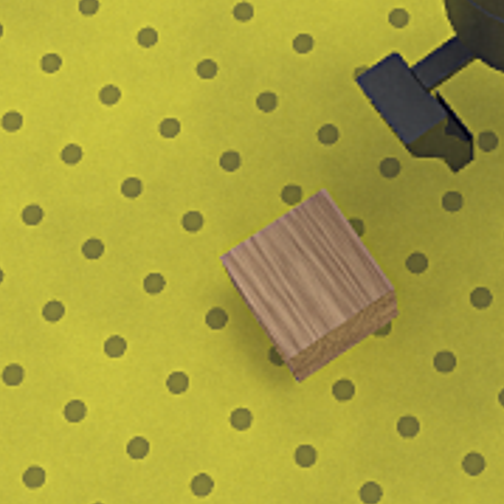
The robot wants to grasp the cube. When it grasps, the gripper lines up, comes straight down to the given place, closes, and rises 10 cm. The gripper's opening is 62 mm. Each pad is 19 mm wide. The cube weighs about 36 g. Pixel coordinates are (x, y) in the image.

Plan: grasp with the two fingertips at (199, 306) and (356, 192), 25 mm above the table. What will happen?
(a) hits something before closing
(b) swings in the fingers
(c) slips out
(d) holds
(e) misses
d
